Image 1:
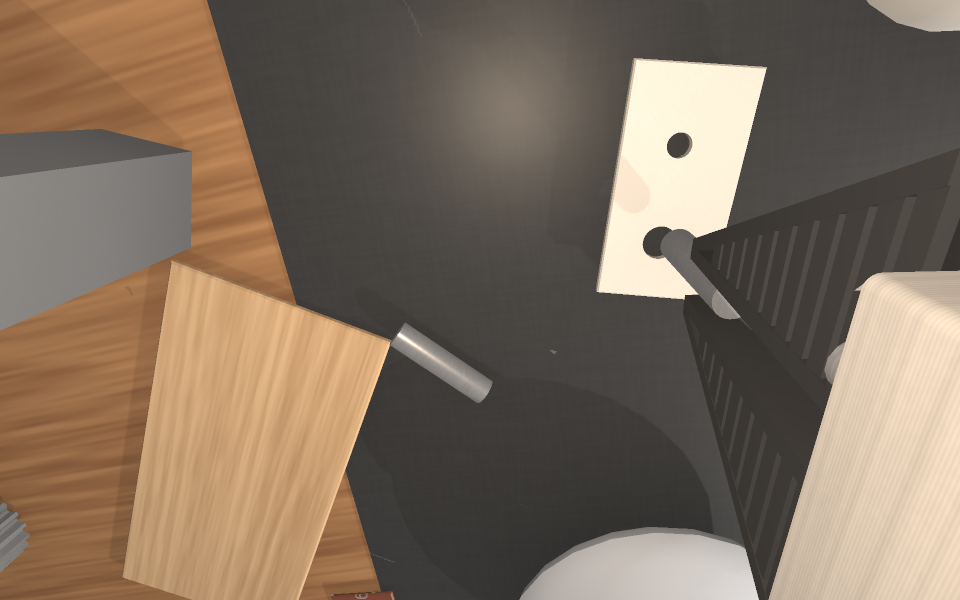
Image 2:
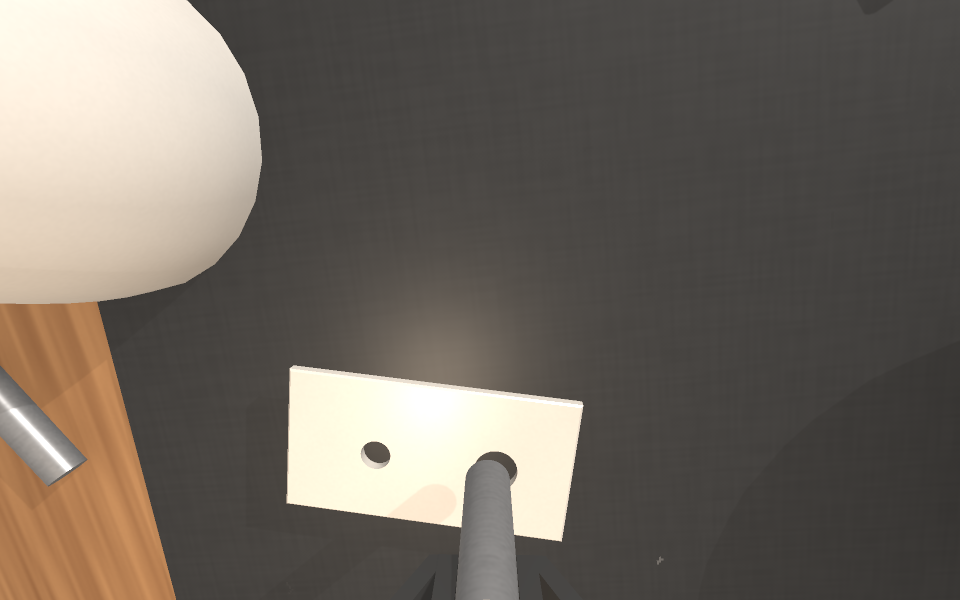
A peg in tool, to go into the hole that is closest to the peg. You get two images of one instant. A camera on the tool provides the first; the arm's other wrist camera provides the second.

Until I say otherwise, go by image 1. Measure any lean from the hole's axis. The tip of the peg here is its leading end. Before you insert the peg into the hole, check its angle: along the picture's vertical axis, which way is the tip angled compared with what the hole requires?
Up
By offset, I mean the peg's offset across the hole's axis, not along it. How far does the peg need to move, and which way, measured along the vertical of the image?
1.3 mm toward the bottom
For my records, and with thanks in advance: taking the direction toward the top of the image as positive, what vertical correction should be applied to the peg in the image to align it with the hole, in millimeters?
-1.3 mm
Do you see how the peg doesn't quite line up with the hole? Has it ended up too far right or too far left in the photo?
It's ended up too far right.
